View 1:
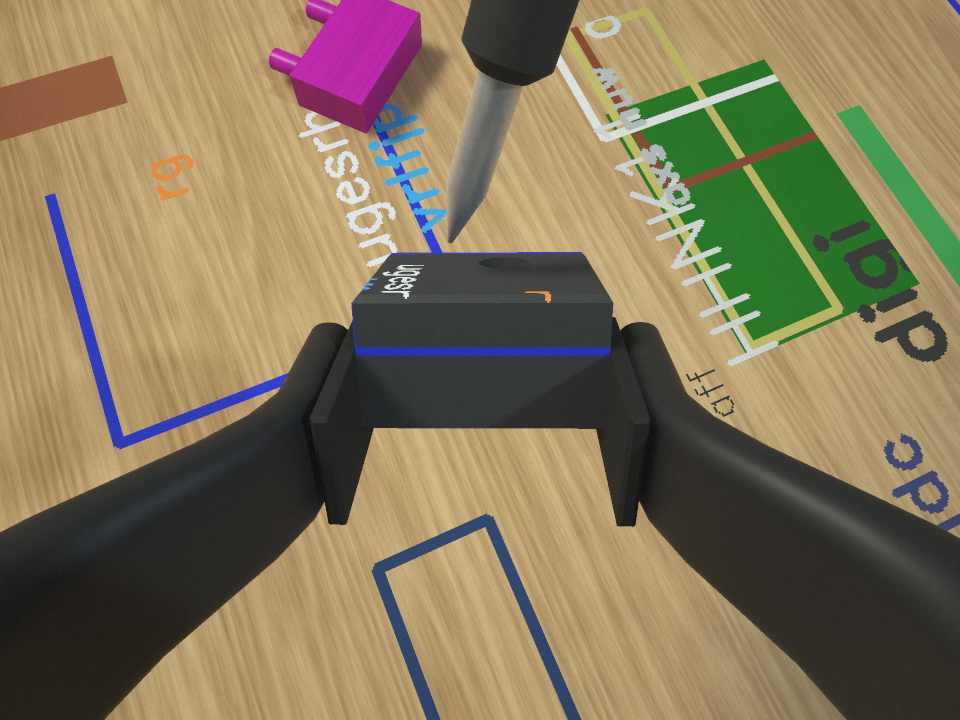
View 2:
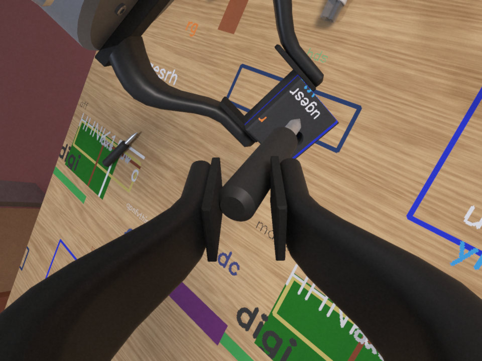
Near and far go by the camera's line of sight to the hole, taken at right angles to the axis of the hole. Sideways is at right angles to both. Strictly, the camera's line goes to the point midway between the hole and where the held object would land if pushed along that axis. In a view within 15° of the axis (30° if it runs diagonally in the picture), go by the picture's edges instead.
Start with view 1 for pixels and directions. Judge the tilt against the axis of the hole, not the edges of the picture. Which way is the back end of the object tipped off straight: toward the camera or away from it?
The back end is tipped toward the camera.

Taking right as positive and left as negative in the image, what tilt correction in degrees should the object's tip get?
17°

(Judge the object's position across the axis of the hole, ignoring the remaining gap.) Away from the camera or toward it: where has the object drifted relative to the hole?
Toward it

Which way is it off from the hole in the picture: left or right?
Left

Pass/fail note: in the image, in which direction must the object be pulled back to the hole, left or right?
Right

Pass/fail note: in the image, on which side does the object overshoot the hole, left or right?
Left
